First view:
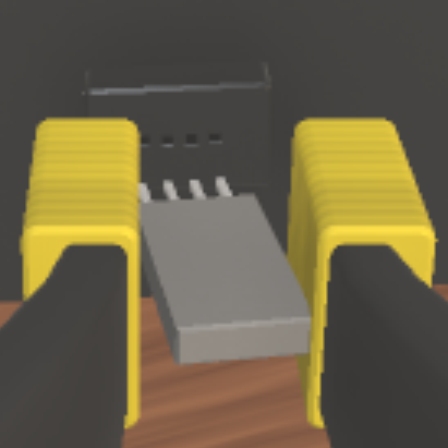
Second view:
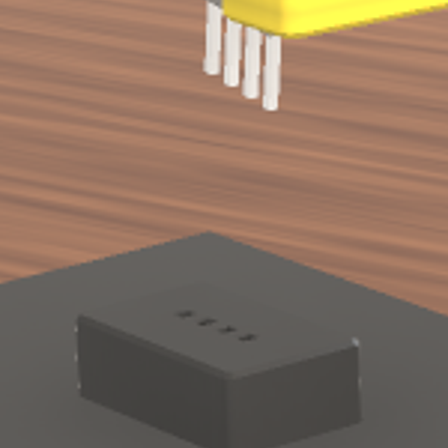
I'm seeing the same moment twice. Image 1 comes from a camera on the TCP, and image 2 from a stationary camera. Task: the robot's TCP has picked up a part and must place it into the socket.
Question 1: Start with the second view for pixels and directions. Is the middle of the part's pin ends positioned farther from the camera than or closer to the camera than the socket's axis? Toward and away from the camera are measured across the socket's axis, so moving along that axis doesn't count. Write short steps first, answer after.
The second view: tip at (240, 90), socket at (215, 325)
The first view: tip at (180, 183), socket at (179, 140)
Let g be the gap along the axis, d the offset away from the second view's camera, and s the offset to the right in the second view
s ≈ 2.6 mm
In the second view it looks 16.9 mm out along the axis: 0.95 g + 0.31 d = 16.9
In the first view it looks -0.1 mm across the axis (right is positive): -0.8 d + 0.6 s = -0.1
Solving: g = 17.1 mm, d = 2.1 mm
=> farther
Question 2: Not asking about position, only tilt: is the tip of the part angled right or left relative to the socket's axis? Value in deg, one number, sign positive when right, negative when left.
-5
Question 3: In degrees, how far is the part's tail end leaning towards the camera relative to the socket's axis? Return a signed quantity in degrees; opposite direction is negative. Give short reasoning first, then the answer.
If it were straight, the part would be seen about 75° from end-on
It's seen about 68° from end-on
Its tail end leans 75 - 68 = 7° closer to the camera, so its tip points farther from the camera
=> +7
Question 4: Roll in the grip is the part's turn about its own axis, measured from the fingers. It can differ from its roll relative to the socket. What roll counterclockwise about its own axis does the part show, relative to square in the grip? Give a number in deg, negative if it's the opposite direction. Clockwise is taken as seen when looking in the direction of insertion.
0
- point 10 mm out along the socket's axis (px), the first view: (181, 182)
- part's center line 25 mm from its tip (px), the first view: (236, 321)
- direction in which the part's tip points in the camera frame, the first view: [-0.15, -0.47, 0.87]
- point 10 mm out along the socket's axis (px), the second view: (209, 193)
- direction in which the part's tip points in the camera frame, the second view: [-0.05, 0.91, 0.40]
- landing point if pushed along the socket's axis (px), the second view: (250, 315)
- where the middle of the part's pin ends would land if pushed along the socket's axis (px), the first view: (175, 111)
